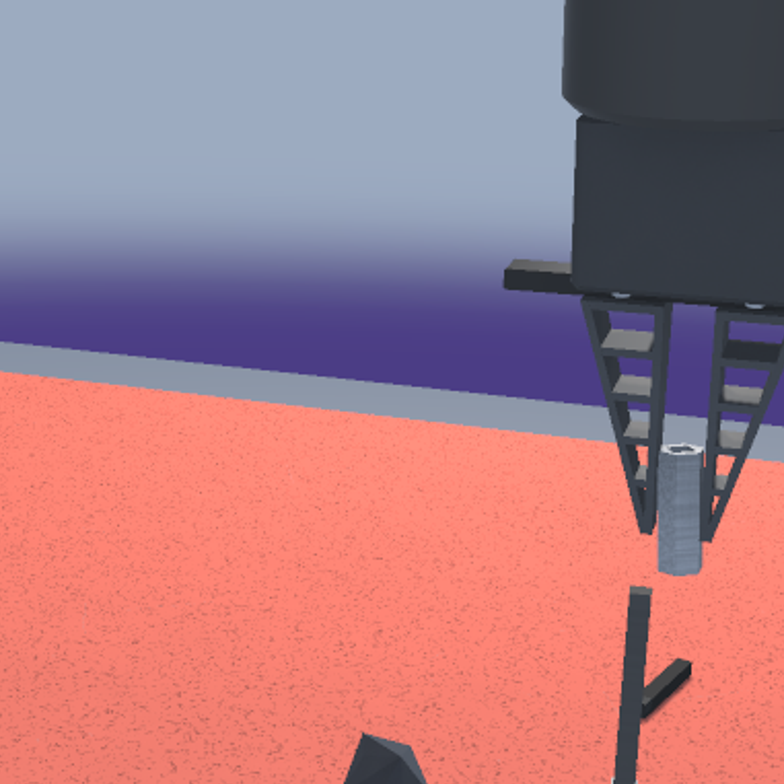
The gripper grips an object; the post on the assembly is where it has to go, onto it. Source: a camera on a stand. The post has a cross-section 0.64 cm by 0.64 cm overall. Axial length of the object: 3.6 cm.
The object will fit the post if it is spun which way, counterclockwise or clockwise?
clockwise
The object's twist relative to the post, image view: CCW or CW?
CCW
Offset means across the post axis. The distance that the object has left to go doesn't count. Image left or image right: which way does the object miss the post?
Image right
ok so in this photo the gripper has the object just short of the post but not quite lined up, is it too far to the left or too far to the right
too far to the right
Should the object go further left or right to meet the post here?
left
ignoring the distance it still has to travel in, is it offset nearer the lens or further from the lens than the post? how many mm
further from the lens, 6.3 mm
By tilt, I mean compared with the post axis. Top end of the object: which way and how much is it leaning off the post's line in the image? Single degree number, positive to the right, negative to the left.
-4°
